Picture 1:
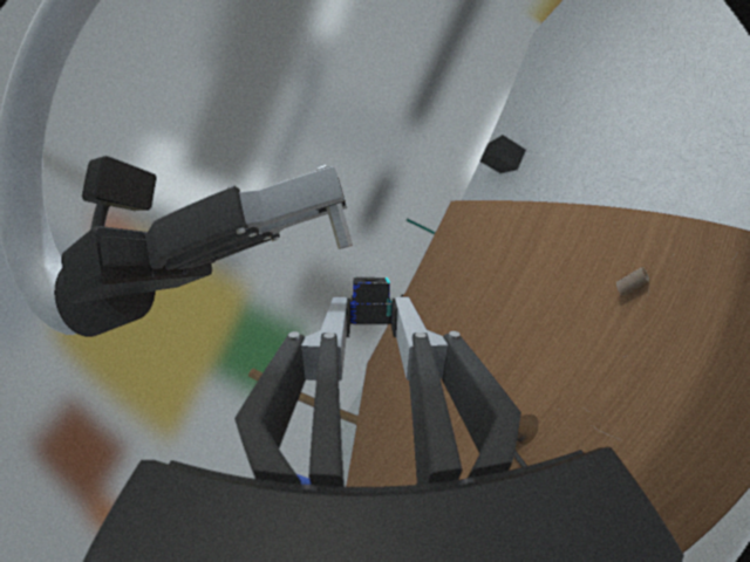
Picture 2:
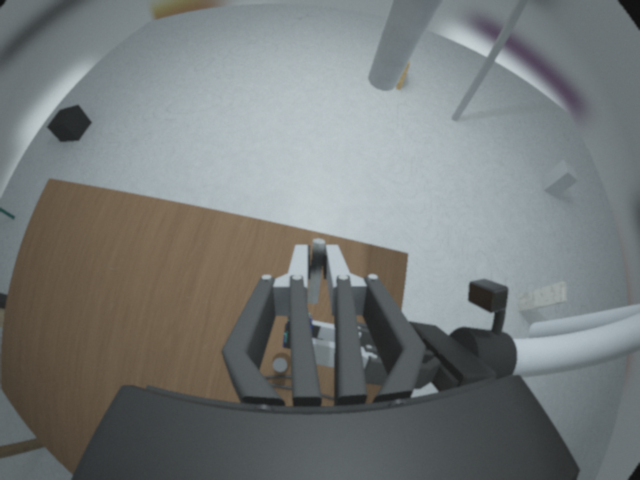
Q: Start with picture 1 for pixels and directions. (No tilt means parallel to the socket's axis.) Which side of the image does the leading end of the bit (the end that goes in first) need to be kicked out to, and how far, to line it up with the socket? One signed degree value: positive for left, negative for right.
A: 16°

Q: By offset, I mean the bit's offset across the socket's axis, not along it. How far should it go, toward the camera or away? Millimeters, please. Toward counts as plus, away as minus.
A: -6.6 mm

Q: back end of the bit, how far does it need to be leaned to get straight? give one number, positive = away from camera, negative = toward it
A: -3°

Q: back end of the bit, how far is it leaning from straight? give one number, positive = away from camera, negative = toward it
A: +3°

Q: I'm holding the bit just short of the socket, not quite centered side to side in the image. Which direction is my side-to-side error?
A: Leftward.

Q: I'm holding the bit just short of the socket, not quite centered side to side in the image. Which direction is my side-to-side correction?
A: Rightward.

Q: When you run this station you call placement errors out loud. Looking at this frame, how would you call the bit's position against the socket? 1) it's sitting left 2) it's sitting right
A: 1
